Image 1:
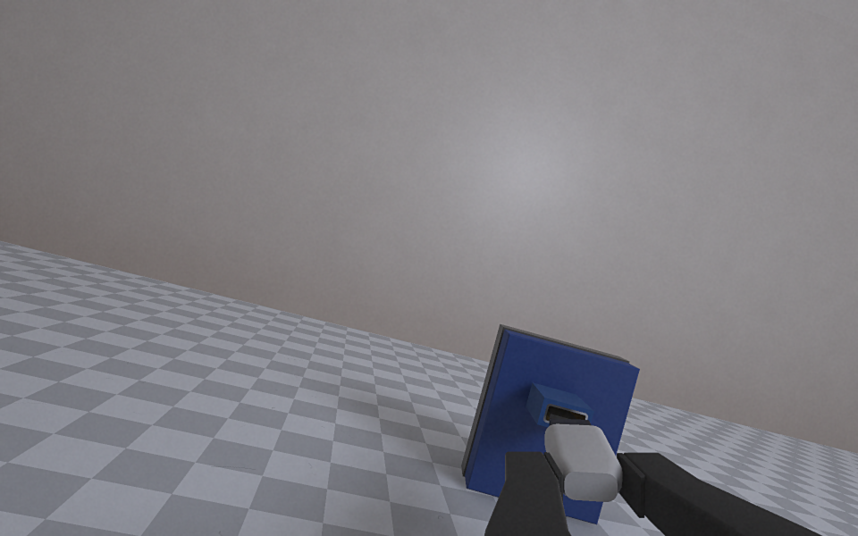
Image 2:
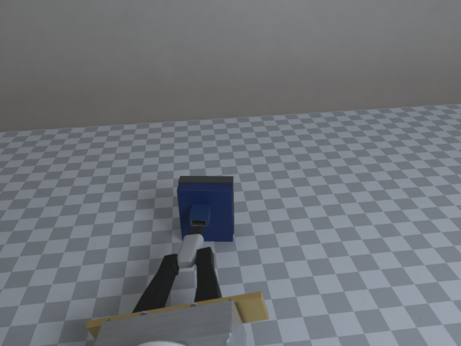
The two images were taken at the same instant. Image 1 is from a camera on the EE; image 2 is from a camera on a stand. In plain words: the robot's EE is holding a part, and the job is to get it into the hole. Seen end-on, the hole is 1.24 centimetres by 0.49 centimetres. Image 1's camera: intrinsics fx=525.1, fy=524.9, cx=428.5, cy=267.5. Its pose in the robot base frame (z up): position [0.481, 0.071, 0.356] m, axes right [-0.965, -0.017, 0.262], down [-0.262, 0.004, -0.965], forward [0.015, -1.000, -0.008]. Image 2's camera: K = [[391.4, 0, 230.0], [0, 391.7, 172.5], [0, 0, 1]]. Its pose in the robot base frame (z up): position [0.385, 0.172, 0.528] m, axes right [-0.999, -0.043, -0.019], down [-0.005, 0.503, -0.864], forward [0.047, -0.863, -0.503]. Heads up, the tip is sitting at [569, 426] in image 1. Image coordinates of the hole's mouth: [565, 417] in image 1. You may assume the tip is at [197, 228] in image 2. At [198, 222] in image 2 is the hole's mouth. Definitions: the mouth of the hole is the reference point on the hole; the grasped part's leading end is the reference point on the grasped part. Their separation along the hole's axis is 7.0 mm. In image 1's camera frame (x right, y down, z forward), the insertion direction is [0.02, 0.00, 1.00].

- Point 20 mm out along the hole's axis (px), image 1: [582, 438]
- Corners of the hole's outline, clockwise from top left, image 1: [549, 405], [586, 415], [582, 430], [545, 420]
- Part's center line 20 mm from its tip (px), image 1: [577, 451]
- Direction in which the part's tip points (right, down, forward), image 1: [0.14, -0.04, 0.99]
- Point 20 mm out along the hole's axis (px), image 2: [195, 237]
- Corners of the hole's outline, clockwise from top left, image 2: [191, 220], [205, 220], [205, 225], [191, 225]
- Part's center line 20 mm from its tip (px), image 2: [191, 245]
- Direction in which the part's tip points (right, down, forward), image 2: [0.15, -0.56, 0.81]
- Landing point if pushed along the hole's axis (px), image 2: [198, 223]
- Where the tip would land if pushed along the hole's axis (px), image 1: [563, 419]
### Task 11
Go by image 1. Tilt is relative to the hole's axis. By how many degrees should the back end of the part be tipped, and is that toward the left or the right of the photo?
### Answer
7°, toward the right.
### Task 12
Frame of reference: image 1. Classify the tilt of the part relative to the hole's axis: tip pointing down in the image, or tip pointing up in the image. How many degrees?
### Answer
2° up
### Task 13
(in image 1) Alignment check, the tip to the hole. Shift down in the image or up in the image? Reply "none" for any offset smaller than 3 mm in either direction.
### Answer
none
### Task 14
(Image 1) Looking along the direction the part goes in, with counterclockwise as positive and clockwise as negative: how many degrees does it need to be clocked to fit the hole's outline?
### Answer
-15°
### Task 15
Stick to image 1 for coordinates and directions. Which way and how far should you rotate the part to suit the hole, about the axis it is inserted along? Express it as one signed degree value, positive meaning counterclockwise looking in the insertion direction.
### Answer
-15°
